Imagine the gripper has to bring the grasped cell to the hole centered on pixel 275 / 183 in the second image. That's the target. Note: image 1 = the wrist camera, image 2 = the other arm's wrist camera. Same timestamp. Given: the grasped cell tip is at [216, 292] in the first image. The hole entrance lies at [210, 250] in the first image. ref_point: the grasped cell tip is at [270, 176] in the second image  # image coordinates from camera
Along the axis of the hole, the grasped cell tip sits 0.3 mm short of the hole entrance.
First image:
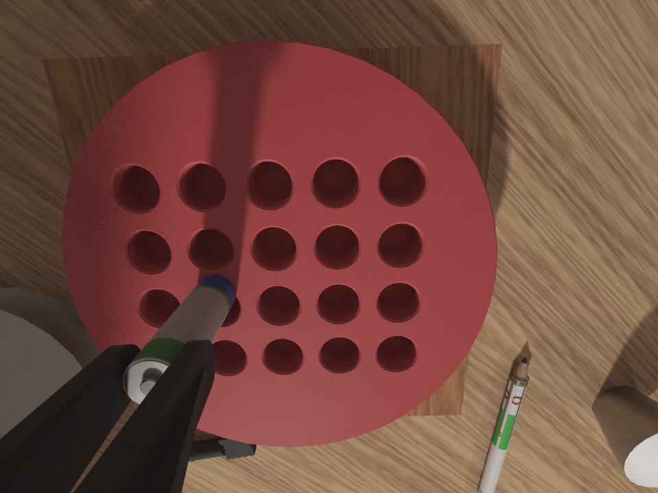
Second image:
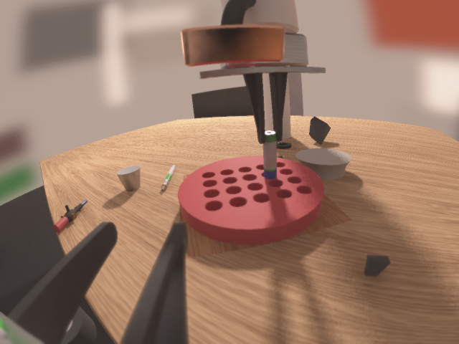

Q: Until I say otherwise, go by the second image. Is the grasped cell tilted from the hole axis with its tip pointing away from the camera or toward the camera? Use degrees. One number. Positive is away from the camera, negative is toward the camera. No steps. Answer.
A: 1
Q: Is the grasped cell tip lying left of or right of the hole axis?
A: left
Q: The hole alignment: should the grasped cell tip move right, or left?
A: right
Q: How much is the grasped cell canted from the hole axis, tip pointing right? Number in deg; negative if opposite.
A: 1
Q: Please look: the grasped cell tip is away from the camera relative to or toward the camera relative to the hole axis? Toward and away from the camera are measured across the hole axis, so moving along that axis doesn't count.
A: away
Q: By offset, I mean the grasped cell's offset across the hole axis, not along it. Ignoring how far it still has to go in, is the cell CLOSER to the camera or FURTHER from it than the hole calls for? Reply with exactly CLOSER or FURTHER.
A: FURTHER
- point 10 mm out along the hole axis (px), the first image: [200, 260]
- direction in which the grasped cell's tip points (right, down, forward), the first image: [-0.02, -0.30, 0.96]
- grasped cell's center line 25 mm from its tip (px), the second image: [269, 155]
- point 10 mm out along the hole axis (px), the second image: [275, 174]
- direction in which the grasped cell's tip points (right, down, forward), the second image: [0.11, 0.90, 0.43]
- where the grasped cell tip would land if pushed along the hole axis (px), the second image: [270, 176]
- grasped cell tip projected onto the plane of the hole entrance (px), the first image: [216, 292]
